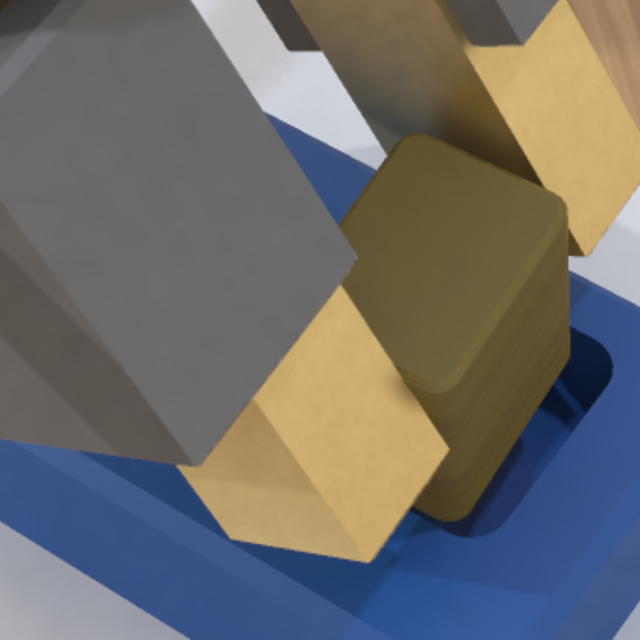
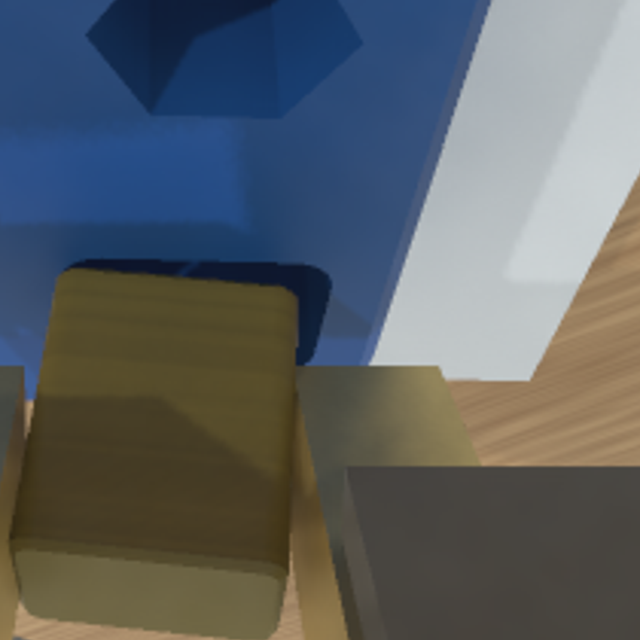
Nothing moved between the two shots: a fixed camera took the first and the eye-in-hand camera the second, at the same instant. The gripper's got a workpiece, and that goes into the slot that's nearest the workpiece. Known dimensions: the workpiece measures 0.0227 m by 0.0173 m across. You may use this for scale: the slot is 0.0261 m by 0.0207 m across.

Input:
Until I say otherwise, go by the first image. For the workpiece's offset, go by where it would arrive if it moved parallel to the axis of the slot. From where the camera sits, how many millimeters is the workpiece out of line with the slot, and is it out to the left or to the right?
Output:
2.3 mm, to the left
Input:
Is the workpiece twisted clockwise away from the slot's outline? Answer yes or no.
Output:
No
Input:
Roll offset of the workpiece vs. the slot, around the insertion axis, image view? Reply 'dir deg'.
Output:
ccw 2
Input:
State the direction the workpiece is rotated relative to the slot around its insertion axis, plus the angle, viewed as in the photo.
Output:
counterclockwise, 2°
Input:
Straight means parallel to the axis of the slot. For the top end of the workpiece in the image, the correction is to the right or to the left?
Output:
right
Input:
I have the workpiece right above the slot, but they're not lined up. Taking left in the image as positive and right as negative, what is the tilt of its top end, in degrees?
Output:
3°
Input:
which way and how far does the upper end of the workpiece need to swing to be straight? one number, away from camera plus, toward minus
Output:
+5°
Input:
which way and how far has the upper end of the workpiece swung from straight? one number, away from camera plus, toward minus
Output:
-5°
